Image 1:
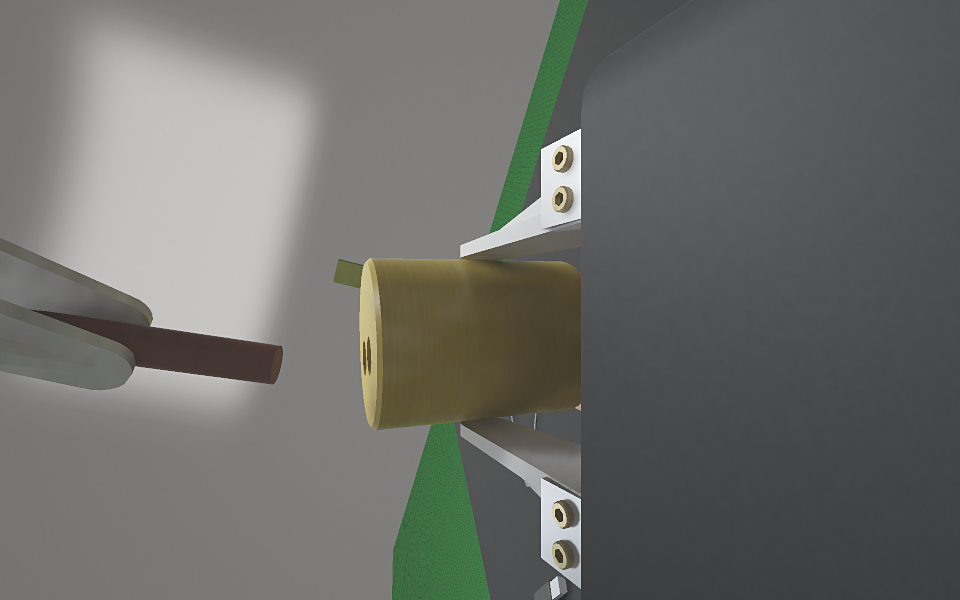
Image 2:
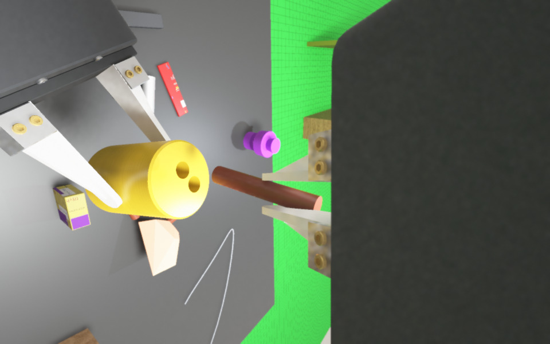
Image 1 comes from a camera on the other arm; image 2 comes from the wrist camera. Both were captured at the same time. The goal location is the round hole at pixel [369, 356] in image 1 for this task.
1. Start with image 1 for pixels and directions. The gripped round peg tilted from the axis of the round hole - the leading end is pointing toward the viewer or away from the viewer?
toward
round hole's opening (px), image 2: [182, 170]
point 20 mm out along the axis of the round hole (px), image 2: [206, 169]
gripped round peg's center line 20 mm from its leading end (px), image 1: [202, 354]
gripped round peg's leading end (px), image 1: [276, 365]
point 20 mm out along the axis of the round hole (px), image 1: [296, 359]
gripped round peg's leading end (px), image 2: [218, 174]
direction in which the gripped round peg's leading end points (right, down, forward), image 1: [0.97, 0.17, 0.18]
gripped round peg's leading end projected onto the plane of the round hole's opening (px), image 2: [188, 174]
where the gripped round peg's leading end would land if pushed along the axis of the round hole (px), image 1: [367, 359]
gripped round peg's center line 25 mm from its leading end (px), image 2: [249, 184]

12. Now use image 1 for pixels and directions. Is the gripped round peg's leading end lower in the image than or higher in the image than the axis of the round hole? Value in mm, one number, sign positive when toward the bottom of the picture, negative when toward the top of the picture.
1.1

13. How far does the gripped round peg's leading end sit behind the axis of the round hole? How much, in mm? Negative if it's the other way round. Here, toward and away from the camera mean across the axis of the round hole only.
5.3
